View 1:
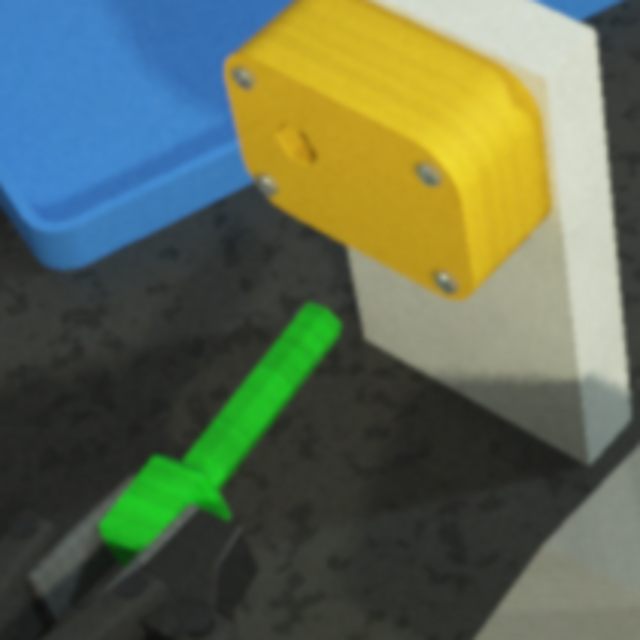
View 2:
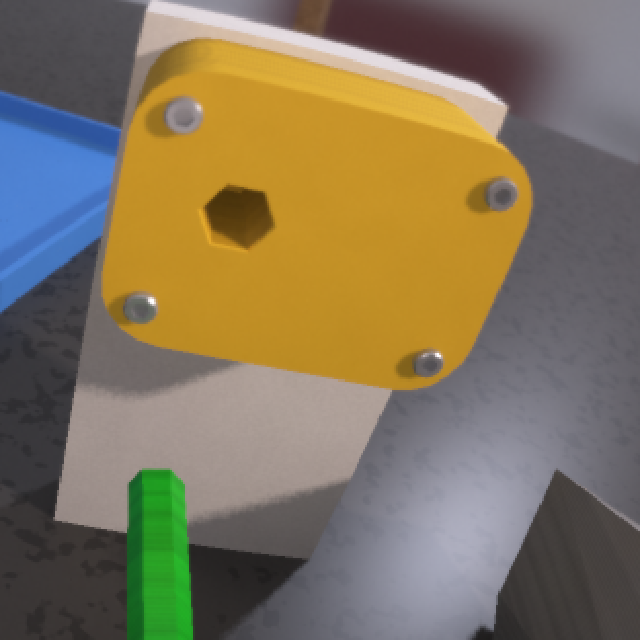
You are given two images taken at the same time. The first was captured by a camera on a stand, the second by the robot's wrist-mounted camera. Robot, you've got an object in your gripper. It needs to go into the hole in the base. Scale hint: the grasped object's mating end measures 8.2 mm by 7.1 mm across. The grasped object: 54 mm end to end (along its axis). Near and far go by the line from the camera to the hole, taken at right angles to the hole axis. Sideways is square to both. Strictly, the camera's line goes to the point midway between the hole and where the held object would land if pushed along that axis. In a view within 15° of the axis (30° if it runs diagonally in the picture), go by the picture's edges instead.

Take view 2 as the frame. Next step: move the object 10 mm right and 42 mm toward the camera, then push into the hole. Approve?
No. Tilt the object's back end 3.6° left and 6.2° toward the camera, pivoting on its tip. Roll it 10.3° clockwise, as seen from its back end. Then make that move, and push it straight in.
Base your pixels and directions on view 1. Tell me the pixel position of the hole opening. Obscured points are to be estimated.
[296, 145]
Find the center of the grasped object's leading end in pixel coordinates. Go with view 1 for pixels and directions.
[324, 318]
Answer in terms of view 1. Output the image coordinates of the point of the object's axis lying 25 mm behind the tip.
[238, 427]
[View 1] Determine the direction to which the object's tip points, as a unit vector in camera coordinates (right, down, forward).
[0.53, -0.66, 0.54]
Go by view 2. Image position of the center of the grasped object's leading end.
[156, 482]
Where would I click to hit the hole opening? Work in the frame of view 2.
[237, 218]
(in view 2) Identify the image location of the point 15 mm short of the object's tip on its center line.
[158, 568]
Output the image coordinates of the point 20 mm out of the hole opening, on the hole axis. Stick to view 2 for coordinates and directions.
[246, 308]
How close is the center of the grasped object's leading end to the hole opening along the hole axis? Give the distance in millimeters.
1 mm
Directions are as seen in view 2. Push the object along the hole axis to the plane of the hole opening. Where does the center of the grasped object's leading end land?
[156, 479]
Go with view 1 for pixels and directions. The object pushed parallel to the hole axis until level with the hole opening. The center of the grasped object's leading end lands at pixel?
[326, 315]
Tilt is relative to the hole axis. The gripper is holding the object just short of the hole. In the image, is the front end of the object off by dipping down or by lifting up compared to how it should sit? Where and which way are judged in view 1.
up
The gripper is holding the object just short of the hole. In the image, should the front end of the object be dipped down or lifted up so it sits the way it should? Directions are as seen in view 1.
down
